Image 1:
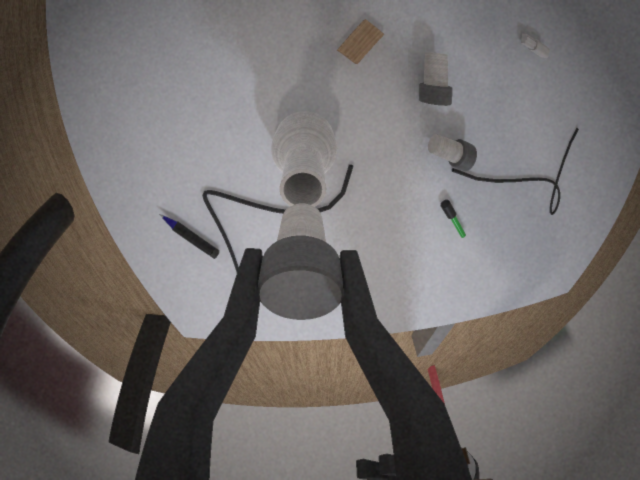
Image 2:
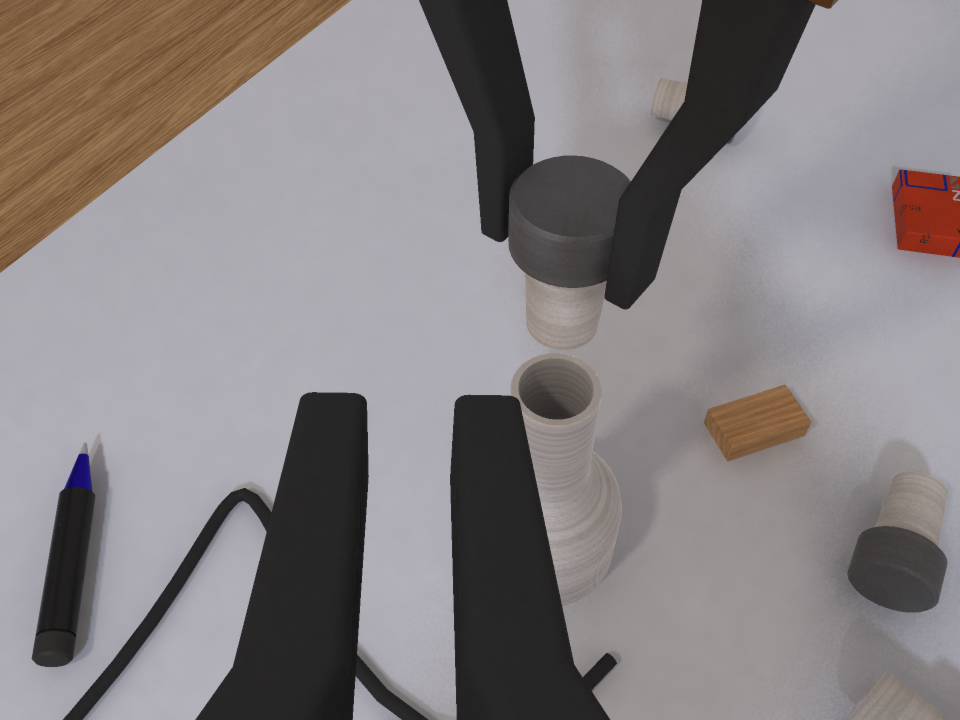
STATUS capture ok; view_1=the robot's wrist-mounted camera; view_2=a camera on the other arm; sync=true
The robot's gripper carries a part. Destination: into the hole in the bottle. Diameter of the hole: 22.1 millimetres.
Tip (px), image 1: (302, 220)
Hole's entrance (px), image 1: (302, 190)
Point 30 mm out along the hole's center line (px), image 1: (302, 221)
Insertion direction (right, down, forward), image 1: [-0.04, -0.65, 0.76]
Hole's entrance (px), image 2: (555, 388)
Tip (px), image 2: (562, 322)
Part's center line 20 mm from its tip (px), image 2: (567, 270)
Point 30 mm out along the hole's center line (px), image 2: (561, 322)
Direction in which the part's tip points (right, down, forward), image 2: [0.01, 0.62, 0.79]
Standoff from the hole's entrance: 30.0 mm
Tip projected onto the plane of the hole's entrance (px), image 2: (556, 388)
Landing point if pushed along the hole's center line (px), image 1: (302, 190)
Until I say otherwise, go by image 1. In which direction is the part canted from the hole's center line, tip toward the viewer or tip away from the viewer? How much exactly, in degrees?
1° away
